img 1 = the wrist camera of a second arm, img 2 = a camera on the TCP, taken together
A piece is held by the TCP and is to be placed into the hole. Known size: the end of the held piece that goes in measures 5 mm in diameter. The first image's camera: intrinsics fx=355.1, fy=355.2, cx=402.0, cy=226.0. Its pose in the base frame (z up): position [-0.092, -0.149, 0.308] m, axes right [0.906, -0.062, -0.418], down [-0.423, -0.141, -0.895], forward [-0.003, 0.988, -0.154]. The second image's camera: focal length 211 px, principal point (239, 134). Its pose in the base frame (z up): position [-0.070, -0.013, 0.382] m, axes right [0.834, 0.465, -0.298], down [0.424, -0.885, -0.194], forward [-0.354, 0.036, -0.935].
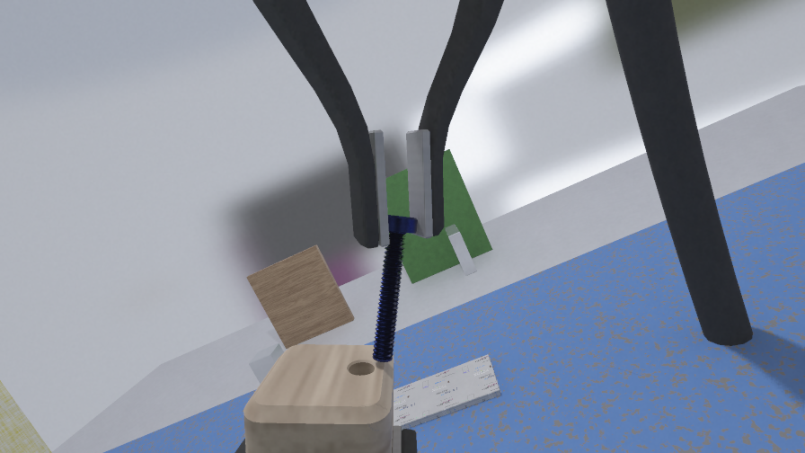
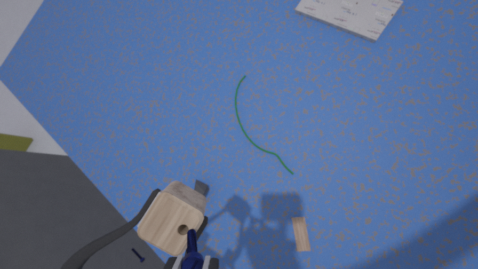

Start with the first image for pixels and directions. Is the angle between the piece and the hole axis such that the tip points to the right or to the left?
Left
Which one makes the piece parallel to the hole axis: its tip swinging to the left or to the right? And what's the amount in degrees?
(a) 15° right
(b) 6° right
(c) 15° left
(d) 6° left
b
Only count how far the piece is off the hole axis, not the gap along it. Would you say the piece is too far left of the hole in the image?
No
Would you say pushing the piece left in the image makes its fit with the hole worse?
No
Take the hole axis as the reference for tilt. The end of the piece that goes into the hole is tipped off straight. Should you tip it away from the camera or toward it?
away
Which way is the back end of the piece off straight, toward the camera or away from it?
Away from the camera, by 6°.
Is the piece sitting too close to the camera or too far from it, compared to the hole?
Too far
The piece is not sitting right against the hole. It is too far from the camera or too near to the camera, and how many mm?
Too far from the camera, by 1 mm.
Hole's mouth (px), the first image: (361, 367)
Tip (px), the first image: (382, 358)
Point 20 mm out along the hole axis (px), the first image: (361, 284)
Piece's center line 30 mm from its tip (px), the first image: (396, 233)
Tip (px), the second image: (191, 233)
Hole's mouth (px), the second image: (183, 230)
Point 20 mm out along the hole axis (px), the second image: (175, 249)
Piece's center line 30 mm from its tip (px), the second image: (192, 262)
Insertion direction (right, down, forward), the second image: [-0.09, -0.01, 1.00]
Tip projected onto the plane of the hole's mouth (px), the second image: (191, 231)
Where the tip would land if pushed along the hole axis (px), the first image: (382, 364)
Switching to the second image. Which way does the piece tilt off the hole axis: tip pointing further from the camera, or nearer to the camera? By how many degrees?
Further, 5°
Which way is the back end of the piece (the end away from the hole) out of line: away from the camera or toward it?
Toward it
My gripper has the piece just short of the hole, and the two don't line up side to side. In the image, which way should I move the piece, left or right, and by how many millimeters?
Left, 5 mm
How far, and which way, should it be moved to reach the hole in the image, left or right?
5 mm left
